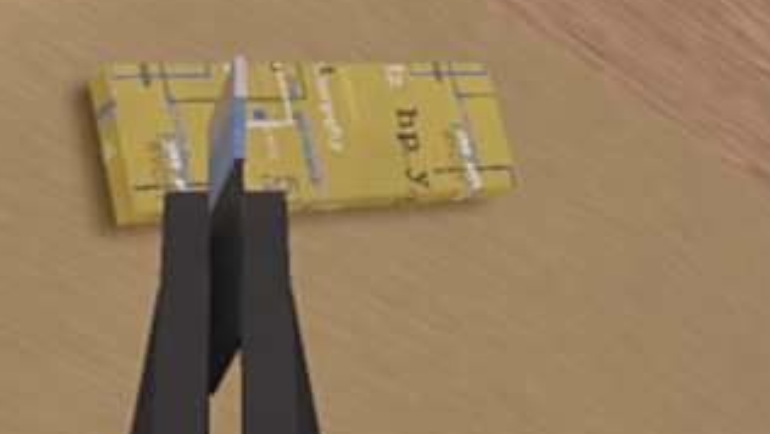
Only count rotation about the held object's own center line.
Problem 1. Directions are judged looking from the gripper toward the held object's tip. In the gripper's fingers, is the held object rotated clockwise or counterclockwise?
Clockwise

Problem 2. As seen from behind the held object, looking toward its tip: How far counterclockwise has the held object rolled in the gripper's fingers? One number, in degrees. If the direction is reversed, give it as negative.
-14

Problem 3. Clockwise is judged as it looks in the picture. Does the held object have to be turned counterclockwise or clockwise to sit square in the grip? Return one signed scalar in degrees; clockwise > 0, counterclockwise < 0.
-14

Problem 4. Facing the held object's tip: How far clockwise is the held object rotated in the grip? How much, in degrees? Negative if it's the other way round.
-14
